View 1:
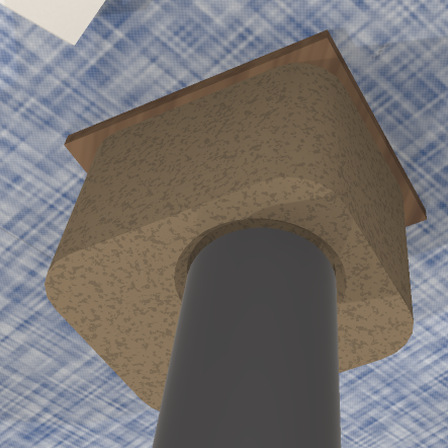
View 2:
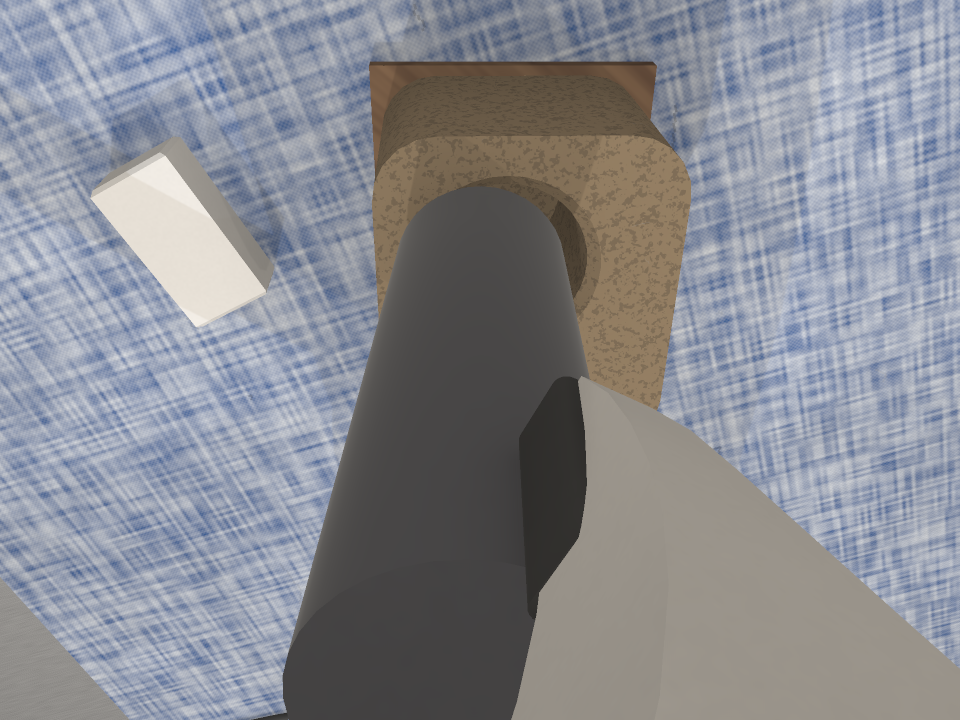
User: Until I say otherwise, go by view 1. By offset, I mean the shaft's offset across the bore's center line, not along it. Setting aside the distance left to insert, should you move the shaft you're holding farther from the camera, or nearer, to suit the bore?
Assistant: Farther
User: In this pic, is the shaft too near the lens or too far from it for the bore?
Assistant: Too near
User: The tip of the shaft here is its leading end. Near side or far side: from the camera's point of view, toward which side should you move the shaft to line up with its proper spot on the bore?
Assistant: Far side
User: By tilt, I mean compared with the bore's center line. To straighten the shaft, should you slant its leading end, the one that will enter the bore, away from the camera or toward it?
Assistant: toward
